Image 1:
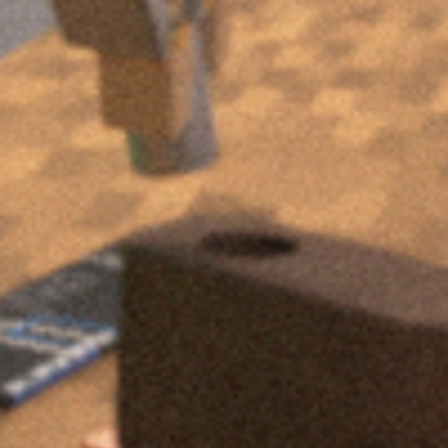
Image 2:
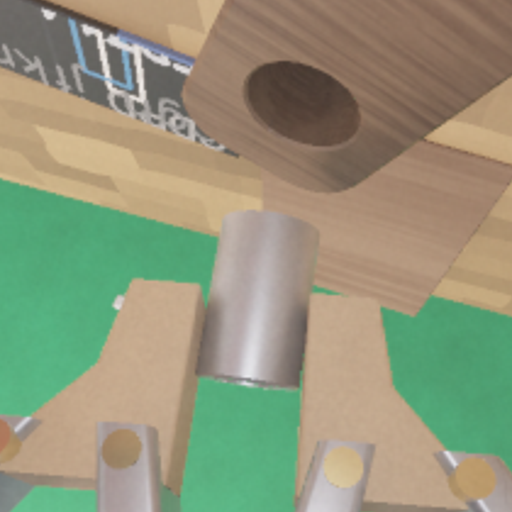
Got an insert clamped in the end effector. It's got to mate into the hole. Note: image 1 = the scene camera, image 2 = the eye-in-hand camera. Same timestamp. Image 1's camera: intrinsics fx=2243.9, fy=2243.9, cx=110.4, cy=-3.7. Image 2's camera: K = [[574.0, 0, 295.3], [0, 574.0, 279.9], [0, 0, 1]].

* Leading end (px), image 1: (176, 161)
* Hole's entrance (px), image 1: (248, 243)
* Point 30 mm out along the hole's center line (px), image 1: (255, 65)
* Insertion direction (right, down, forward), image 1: [-0.03, 0.99, 0.16]
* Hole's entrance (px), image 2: (302, 110)
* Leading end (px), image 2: (271, 228)
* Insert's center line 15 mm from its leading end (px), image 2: (256, 324)
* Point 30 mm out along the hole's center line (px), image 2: (225, 300)
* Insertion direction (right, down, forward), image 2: [0.31, -0.87, 0.37]
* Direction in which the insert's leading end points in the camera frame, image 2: [0.14, -0.96, 0.23]
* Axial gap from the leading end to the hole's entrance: 13 mm
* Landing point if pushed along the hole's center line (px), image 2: (297, 162)
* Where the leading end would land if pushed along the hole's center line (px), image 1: (173, 234)

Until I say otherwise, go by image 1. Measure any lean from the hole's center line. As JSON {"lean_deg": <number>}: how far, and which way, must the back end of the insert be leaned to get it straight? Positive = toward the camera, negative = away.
{"lean_deg": -7}

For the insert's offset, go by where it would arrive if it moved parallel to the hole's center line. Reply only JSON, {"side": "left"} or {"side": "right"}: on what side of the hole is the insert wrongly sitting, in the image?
{"side": "left"}

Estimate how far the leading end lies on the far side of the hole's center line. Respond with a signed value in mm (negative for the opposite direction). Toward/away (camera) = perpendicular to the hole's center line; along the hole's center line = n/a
4

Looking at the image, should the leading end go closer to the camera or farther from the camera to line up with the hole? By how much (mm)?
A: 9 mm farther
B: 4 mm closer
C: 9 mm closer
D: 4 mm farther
B

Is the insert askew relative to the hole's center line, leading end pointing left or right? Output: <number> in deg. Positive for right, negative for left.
12

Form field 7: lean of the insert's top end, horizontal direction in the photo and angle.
Left, 12°
